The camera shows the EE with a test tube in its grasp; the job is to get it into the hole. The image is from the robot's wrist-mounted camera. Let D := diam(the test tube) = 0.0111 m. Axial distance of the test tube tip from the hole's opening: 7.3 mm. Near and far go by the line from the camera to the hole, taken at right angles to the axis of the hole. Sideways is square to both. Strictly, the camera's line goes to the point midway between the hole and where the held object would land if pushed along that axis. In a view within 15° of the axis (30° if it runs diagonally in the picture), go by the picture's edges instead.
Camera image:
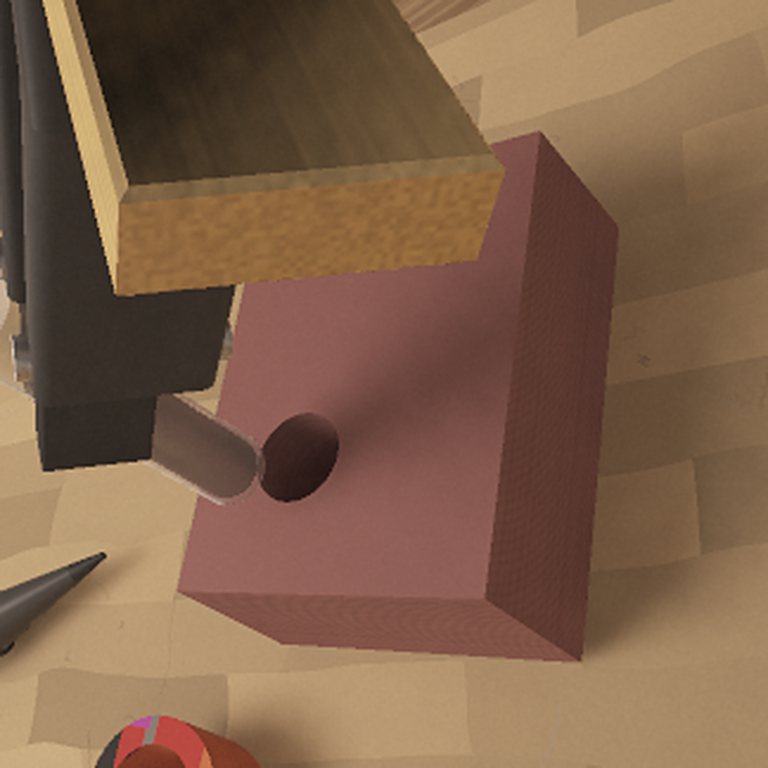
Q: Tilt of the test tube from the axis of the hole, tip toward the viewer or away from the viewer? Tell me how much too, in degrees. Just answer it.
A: away, 1.5°

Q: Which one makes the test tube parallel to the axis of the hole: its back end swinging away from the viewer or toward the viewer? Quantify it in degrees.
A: away, 1.5°
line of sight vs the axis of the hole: 43.1°
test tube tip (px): (237, 472)
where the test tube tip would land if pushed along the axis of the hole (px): (266, 491)
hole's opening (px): (297, 456)

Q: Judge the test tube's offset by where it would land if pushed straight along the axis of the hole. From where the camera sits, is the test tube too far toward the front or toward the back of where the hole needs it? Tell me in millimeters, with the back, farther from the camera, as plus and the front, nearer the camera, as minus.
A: +1.3 mm

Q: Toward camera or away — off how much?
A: 1.3 mm away from the camera.

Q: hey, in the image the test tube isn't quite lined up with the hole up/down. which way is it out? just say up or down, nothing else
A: down
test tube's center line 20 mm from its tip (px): (150, 420)
